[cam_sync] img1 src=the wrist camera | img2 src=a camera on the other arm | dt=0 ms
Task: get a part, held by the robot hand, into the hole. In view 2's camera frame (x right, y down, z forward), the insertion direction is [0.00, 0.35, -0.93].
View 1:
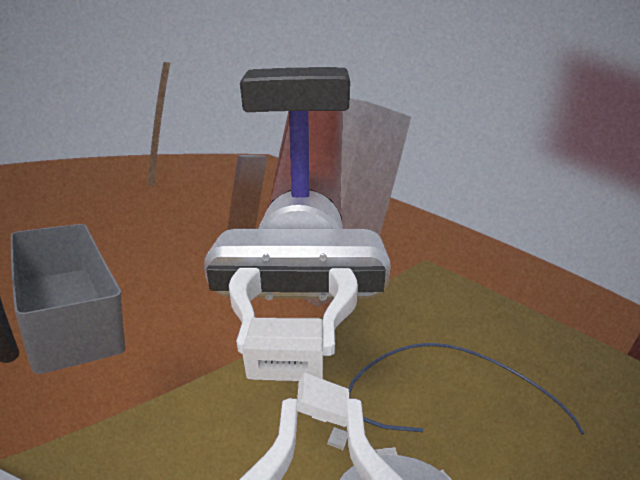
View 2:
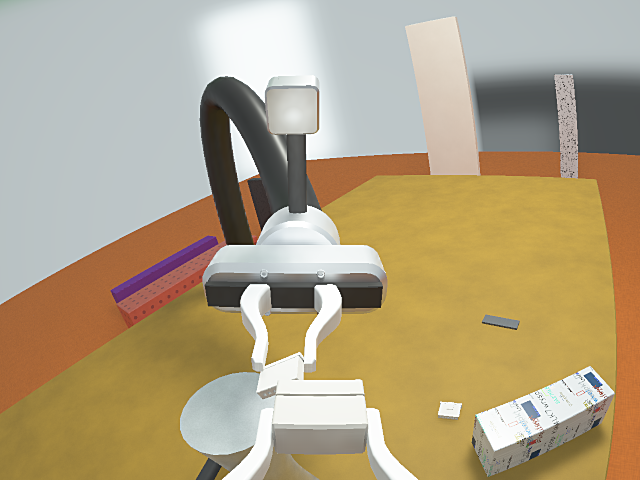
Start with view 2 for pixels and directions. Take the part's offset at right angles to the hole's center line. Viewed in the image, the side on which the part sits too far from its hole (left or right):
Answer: Left
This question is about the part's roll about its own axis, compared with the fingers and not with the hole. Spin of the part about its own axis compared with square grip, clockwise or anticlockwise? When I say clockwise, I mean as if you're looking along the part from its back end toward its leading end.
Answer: clockwise
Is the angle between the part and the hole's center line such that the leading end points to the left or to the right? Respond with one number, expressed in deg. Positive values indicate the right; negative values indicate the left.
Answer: 0
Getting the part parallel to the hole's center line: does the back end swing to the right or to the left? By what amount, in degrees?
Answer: 0°
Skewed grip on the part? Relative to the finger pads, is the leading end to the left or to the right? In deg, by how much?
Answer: 0°
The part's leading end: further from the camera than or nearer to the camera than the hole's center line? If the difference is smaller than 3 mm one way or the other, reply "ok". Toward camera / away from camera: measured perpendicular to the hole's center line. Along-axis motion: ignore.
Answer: further
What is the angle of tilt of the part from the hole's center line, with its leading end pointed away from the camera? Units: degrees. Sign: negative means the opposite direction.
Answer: 0
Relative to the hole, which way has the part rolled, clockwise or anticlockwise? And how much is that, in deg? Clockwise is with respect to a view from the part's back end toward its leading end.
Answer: 29° clockwise
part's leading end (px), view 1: [323, 384]
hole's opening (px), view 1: [282, 365]
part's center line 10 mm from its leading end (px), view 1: [324, 402]
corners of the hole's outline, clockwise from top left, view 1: [257, 360], [307, 361], [308, 371], [258, 369]
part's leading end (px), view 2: [279, 389]
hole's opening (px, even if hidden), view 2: [320, 395]
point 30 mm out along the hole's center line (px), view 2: [320, 350]
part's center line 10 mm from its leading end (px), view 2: [281, 374]
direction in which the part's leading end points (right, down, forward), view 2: [0.00, 0.35, -0.93]
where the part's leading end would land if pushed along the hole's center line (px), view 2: [277, 401]
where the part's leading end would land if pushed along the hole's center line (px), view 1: [323, 372]
